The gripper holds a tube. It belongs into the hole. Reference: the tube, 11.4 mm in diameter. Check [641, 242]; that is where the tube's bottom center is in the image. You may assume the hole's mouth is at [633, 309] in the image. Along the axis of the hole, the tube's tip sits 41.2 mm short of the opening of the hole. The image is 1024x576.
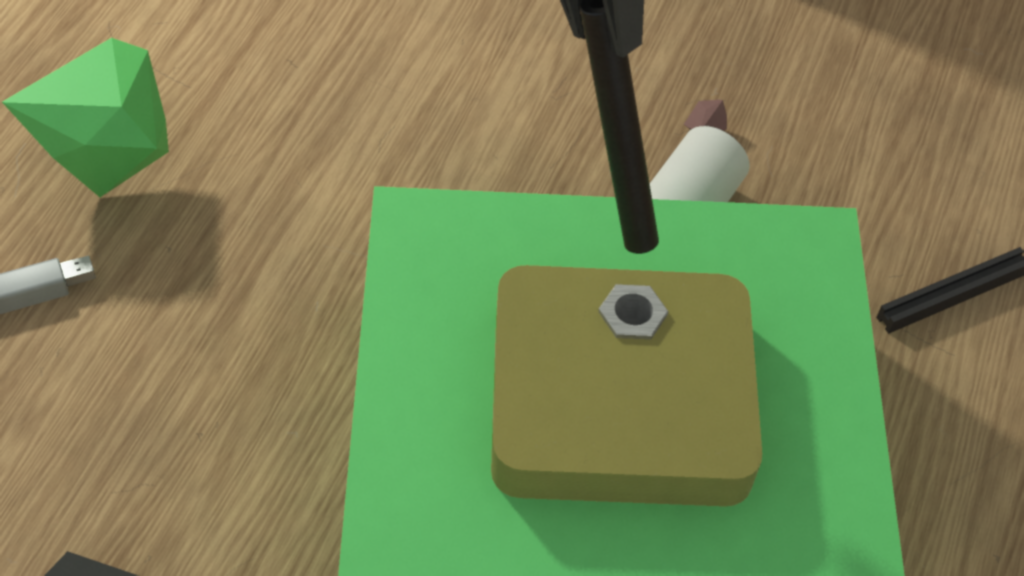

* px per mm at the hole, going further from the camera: 2.4
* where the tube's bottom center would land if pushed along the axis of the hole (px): [627, 313]
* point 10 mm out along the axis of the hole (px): [637, 292]
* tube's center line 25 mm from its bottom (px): [630, 181]
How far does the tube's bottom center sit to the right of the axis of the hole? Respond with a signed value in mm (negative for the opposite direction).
-1.7
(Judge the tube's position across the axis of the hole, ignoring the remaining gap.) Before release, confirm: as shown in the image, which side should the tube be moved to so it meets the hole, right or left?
Right
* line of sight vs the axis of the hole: 35°
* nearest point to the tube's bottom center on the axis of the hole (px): [647, 237]
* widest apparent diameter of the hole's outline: 39 px
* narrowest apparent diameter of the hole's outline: 32 px
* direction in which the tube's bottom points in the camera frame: [0.19, 0.73, 0.65]
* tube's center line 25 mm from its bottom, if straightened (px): [650, 193]
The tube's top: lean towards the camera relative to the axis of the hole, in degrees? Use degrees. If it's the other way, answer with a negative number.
-11
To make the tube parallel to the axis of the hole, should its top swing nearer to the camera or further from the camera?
nearer
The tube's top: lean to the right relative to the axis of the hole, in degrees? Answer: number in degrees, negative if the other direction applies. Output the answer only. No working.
-16
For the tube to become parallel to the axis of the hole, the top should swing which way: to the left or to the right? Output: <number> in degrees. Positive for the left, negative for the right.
-16
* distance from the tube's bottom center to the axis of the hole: 2.9 mm
